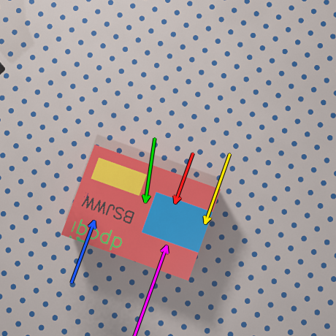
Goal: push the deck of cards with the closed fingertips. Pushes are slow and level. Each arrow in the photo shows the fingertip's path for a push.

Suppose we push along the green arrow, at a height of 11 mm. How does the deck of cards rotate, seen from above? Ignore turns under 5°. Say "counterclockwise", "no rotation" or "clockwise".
no rotation
